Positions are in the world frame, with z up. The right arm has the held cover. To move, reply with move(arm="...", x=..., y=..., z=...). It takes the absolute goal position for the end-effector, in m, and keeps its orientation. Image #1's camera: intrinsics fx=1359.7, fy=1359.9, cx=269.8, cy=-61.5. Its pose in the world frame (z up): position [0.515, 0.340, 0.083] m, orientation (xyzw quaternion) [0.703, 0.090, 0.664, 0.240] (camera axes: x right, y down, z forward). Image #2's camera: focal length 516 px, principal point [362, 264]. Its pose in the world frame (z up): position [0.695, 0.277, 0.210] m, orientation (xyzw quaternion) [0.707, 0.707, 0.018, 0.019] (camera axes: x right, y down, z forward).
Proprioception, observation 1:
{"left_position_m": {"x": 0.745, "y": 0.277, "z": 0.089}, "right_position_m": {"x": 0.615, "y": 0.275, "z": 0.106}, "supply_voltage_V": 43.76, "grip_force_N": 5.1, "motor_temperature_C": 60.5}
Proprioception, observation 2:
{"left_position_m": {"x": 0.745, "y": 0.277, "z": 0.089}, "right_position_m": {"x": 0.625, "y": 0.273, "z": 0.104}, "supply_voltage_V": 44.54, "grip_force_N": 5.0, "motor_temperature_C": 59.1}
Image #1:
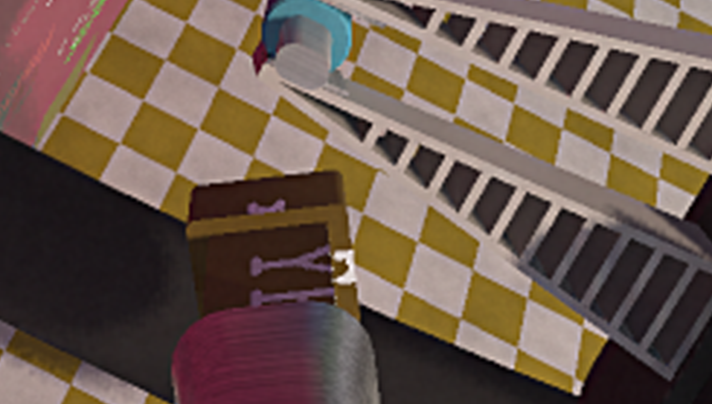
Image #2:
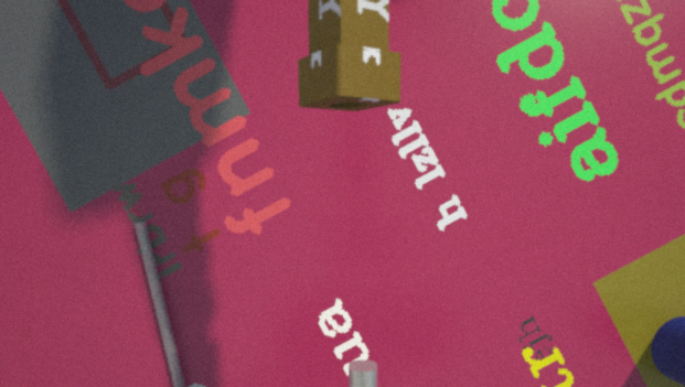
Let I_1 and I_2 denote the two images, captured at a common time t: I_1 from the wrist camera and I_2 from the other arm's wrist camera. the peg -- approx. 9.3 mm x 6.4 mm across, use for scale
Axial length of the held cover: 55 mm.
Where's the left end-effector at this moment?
{"x": 0.745, "y": 0.277, "z": 0.089}
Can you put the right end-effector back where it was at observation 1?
move(arm="right", x=0.615, y=0.275, z=0.106)
